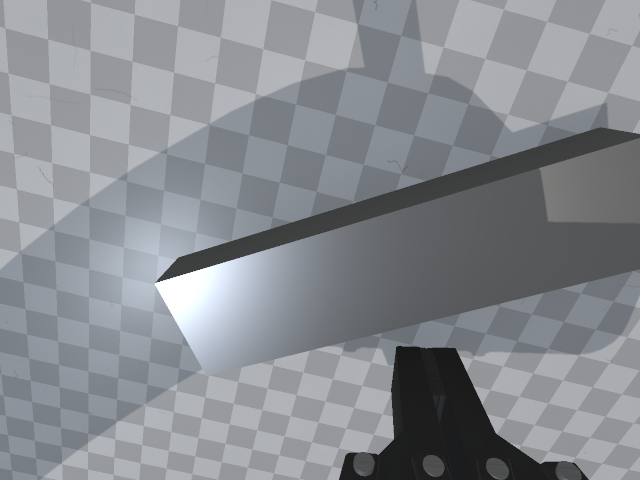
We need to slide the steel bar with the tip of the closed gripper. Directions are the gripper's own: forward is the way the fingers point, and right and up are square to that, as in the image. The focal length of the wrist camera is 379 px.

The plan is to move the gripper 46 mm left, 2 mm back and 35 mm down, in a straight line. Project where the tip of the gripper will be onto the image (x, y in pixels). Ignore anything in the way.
[286, 438]

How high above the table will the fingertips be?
8 mm

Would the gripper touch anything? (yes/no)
no
